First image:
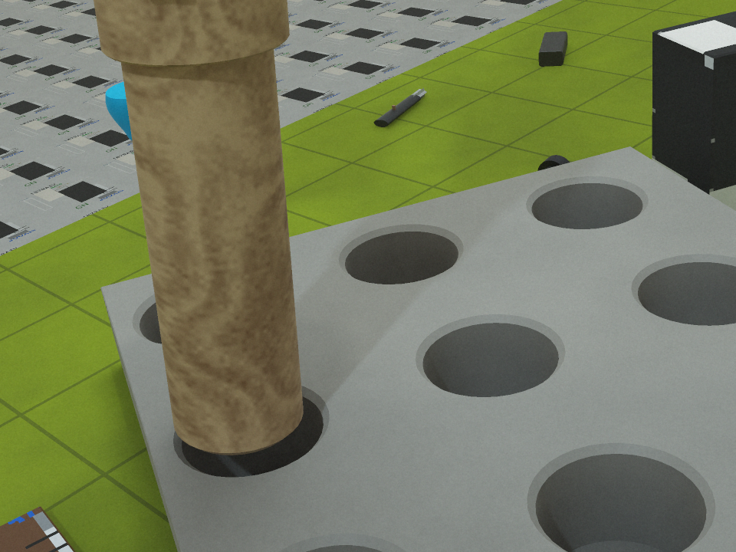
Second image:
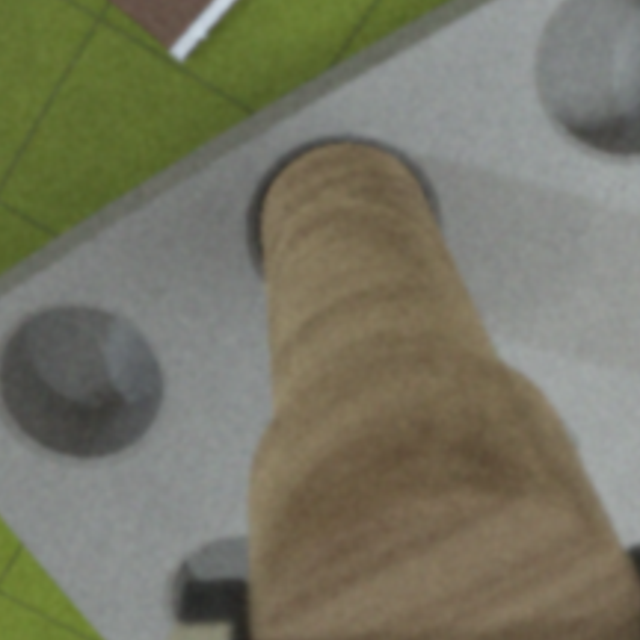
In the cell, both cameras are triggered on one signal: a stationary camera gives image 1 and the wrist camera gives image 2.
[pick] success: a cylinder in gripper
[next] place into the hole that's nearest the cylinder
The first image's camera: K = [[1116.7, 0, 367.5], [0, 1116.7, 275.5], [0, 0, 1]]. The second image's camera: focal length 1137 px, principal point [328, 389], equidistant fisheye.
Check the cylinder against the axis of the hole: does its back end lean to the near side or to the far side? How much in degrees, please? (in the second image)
Far side, 4°

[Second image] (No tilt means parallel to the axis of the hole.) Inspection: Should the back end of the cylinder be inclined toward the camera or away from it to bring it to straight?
The back end should be inclined 4° toward the camera.

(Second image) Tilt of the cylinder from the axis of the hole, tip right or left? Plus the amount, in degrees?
Left, 3°

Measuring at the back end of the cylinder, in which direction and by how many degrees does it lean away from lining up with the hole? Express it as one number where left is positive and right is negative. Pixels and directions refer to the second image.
-3°

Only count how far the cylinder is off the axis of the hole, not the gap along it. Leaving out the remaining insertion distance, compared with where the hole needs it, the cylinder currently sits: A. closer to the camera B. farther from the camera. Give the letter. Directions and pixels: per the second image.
A

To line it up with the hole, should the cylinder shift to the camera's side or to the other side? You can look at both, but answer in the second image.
the other side

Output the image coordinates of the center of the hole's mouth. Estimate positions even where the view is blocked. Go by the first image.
[251, 426]

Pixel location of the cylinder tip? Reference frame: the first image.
[239, 421]

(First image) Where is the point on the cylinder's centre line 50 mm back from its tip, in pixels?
[217, 231]

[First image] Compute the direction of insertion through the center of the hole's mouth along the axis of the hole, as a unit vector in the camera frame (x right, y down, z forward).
[0.12, 0.87, 0.48]

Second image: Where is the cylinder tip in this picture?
[344, 219]

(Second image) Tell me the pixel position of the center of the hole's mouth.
[344, 230]

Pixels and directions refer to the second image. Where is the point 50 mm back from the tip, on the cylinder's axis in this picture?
[372, 332]

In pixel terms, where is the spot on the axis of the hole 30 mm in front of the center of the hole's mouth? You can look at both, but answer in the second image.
[350, 282]

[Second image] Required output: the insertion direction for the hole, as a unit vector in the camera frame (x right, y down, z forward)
[-0.02, -0.41, 0.91]

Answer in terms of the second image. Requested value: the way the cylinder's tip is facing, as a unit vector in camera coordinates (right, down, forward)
[-0.07, -0.47, 0.88]

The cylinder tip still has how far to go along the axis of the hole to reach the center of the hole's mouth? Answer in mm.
1.3 mm

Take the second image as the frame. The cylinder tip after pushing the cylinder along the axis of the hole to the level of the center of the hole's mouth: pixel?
[343, 217]

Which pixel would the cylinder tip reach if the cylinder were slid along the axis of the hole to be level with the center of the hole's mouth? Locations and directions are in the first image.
[240, 426]
